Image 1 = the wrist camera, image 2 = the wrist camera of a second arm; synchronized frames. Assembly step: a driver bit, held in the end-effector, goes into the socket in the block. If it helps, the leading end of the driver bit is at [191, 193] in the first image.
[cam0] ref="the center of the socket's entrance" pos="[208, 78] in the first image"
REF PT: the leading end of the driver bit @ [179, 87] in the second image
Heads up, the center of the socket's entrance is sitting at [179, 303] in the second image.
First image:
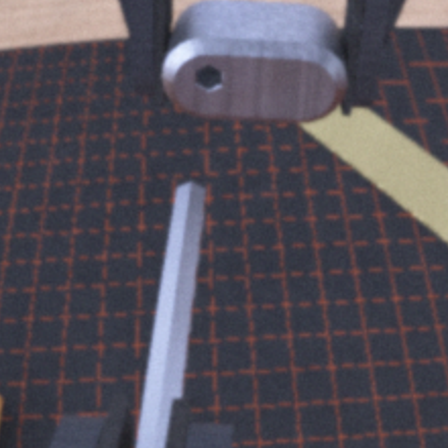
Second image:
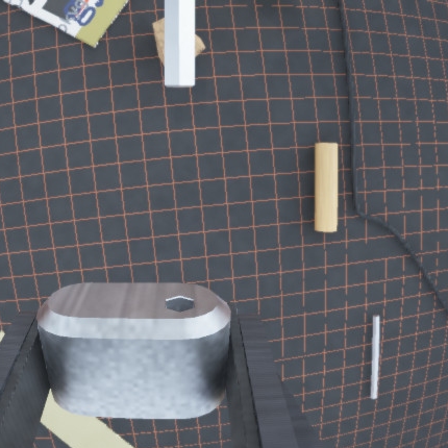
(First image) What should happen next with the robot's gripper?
It's lined up and straight, so push it straight in.
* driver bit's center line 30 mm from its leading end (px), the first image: [164, 390]
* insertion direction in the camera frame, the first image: [0.03, -0.71, 0.70]
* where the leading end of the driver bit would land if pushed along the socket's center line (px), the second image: [179, 303]
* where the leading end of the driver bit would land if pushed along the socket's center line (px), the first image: [208, 78]
